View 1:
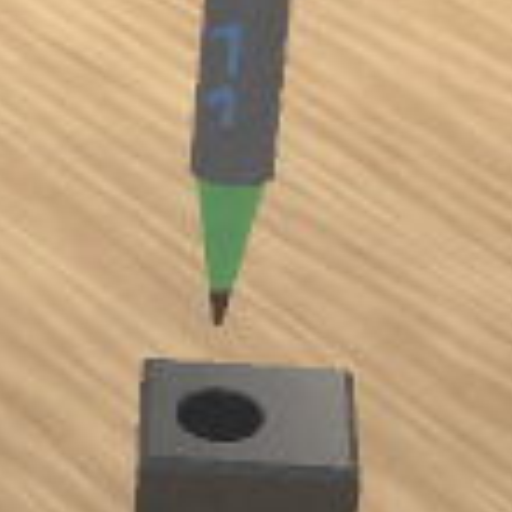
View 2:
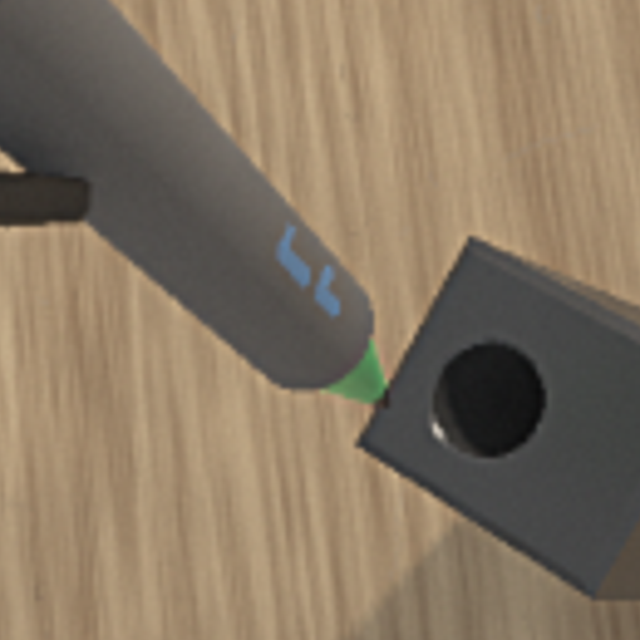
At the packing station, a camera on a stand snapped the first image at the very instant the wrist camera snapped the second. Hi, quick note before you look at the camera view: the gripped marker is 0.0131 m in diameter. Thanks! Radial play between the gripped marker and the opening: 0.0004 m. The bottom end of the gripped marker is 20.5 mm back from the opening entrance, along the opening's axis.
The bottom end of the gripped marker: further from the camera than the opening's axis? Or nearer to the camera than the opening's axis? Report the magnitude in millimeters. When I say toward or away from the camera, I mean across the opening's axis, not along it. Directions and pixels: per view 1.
Nearer, 3.5 mm
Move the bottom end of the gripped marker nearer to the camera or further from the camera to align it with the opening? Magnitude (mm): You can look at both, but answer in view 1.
Further, 3.5 mm
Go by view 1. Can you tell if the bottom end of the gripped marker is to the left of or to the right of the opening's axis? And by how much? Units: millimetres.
Left, 1.4 mm
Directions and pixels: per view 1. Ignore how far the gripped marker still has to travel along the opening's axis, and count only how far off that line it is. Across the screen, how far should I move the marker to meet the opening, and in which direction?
1.4 mm to the right
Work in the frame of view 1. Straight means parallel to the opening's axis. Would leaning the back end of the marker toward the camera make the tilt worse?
No
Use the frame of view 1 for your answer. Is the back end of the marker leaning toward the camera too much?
No
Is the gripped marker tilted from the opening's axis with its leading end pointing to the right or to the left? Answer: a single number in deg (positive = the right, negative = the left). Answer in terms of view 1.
-1
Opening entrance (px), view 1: (219, 414)
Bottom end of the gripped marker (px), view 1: (217, 324)
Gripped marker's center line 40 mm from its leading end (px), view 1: (239, 83)
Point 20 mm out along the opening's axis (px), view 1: (227, 315)
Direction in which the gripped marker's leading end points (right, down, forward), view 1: [-0.03, 0.94, 0.33]
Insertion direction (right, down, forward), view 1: [0.04, 0.84, 0.55]
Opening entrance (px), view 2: (485, 400)
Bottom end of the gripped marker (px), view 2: (385, 403)
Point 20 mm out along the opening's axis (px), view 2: (413, 383)
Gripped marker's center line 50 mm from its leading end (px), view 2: (215, 235)
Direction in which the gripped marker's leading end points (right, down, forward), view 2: [0.45, 0.32, 0.83]
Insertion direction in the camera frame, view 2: [0.59, 0.12, 0.80]
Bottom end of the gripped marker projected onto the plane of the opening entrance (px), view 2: (460, 418)
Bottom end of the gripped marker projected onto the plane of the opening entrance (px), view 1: (209, 426)
